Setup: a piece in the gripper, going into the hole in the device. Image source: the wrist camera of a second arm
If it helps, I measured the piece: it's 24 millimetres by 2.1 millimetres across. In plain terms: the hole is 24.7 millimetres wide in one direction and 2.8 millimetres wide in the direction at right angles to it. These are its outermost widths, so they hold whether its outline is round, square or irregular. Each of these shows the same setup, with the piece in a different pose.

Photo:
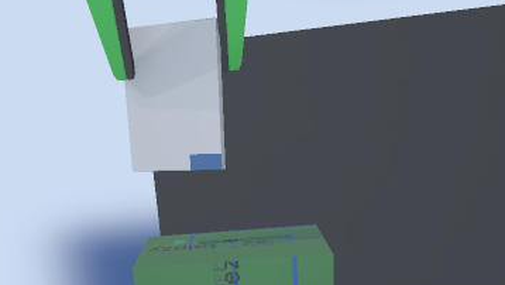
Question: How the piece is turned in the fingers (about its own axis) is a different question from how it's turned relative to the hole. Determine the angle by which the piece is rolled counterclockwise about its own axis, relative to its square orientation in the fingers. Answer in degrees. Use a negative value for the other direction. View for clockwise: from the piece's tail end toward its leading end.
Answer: -21
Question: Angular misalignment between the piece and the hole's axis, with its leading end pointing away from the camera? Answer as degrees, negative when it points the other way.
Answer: -2
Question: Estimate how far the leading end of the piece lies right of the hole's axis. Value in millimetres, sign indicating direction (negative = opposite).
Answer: -15.6
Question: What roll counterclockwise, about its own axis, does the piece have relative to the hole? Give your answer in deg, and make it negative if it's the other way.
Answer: -21
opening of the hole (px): (245, 239)
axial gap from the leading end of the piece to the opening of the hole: 19.9 mm

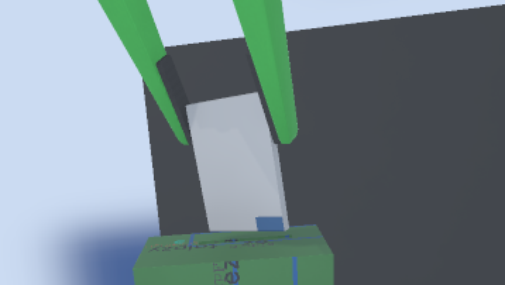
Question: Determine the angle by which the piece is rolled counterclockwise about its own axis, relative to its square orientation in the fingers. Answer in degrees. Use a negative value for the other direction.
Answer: 0
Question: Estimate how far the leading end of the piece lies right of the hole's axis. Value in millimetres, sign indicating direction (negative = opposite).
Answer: 0.7
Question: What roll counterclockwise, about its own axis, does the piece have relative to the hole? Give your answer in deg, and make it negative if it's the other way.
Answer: -39
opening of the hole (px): (245, 239)
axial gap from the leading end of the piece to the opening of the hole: 3.4 mm

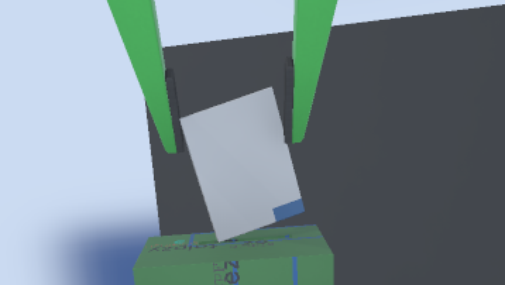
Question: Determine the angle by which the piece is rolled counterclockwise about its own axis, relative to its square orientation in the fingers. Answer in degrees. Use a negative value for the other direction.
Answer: 12
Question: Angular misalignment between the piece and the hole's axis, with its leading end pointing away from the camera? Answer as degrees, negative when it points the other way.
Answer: 0
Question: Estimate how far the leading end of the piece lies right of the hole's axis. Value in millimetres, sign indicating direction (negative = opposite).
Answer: 4.3
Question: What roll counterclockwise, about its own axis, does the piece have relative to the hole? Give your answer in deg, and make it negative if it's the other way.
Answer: 12
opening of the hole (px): (245, 239)
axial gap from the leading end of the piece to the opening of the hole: 2.8 mm

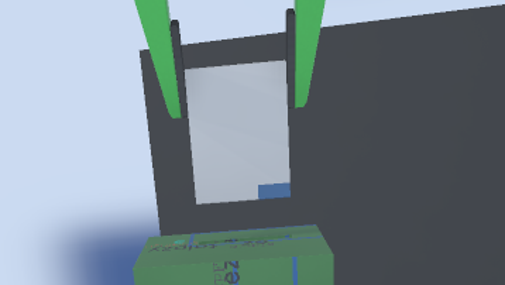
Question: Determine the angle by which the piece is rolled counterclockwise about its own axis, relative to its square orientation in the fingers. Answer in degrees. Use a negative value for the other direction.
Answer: 0
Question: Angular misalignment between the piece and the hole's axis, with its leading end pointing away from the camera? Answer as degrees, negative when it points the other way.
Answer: 0
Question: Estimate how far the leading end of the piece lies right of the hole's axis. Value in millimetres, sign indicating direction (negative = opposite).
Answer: 0.0
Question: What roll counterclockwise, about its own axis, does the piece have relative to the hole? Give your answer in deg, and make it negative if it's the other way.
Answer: 0
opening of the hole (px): (245, 239)
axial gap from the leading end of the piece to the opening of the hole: 10.3 mm

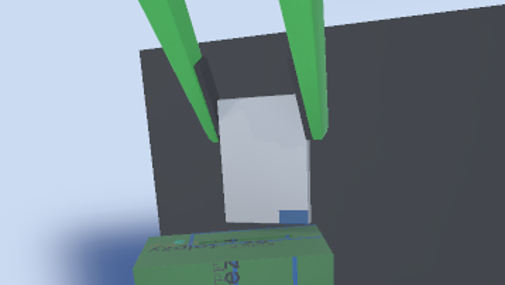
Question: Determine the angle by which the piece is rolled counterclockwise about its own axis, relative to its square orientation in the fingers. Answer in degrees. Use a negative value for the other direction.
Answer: 6
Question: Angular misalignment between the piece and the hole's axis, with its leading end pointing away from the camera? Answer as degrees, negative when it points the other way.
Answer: 0
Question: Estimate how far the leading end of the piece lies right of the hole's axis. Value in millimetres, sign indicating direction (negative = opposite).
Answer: 6.0
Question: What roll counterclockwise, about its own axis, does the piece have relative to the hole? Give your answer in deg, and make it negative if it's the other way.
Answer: -26
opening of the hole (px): (245, 239)
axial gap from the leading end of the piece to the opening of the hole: 2.5 mm
